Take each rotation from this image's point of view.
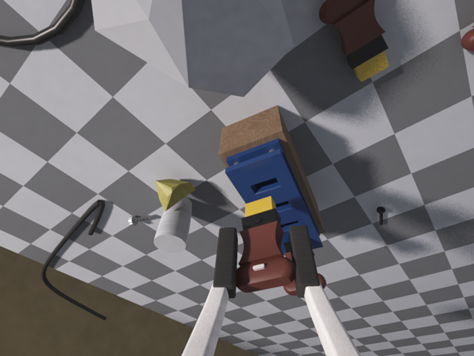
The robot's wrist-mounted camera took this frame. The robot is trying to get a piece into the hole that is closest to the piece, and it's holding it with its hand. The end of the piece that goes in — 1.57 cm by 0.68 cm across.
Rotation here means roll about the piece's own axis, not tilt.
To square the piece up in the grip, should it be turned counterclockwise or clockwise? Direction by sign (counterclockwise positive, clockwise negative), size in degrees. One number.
-21

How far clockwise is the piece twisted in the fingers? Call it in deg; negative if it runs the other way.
-21
